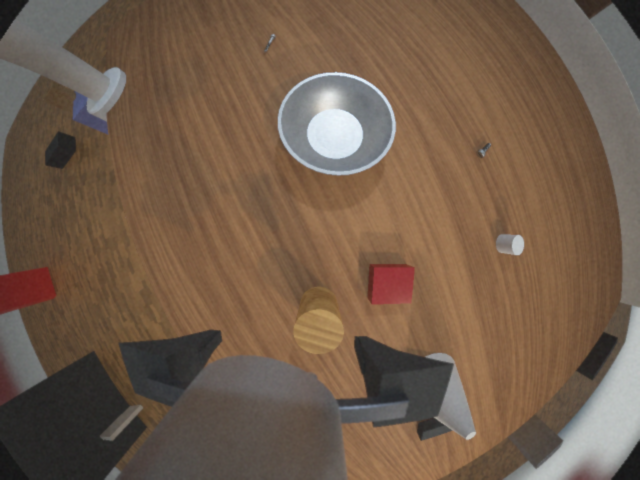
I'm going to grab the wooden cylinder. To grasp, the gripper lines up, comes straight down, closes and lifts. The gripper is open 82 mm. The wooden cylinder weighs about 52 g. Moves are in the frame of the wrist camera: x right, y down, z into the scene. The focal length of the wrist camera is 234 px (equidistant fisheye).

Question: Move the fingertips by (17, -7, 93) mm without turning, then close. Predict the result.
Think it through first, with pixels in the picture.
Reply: Open fingertips: (274, 293) and (357, 294)
Their height above the table: 19 mm
Way in: clear.
The fingers overlap it by 52 mm from their tips.
Width at the pads: 34 mm
Once gripped, the pads press on it about 5° from head-on.
Weight: about 52 g
Center of mass: (318, 316), 17 mm horizontally from the middle of where it's gripped
The pads can hold that.
Answer: It's held firmly, and lifts cleanly.

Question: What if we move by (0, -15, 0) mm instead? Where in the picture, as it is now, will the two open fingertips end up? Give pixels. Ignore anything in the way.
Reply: (219, 314) and (354, 319)

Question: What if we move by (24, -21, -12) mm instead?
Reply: (249, 313) and (401, 313)
